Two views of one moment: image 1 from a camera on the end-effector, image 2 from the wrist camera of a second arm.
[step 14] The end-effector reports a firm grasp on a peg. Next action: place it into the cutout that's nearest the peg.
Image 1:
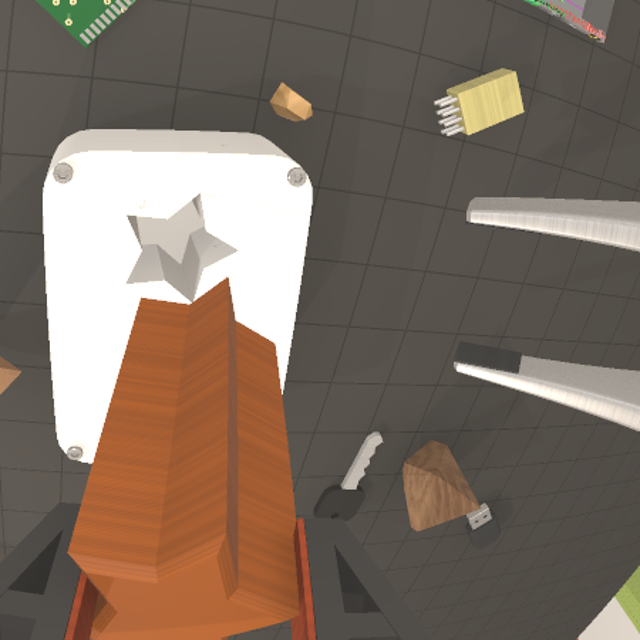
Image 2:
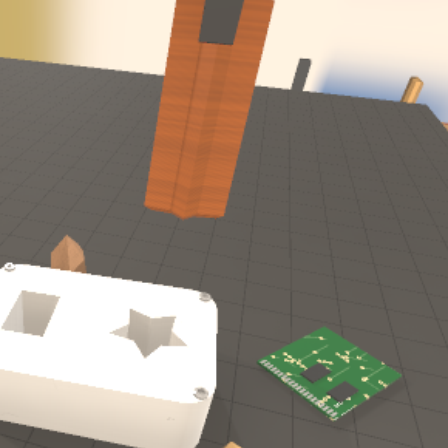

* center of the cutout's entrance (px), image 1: (177, 250)
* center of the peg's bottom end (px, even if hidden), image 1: (201, 336)
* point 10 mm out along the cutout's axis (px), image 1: (181, 265)
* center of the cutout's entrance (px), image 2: (149, 331)
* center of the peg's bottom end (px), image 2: (182, 211)
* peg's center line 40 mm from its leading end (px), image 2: (208, 79)
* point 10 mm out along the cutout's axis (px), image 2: (152, 312)
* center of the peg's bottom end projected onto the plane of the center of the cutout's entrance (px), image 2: (160, 330)
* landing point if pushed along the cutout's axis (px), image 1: (170, 235)

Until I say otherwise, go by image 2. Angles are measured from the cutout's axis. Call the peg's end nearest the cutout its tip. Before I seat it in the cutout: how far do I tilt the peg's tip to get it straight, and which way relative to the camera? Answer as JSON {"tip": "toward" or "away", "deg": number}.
{"tip": "away", "deg": 11}

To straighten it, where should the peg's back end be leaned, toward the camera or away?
It should be leaned toward the camera.

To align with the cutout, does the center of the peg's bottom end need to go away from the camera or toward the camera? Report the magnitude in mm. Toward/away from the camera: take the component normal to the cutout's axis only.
toward, 2 mm

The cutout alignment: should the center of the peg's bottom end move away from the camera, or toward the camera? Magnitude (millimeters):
toward, 2 mm

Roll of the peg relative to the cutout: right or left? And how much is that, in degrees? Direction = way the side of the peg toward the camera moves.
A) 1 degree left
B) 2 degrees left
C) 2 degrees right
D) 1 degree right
C
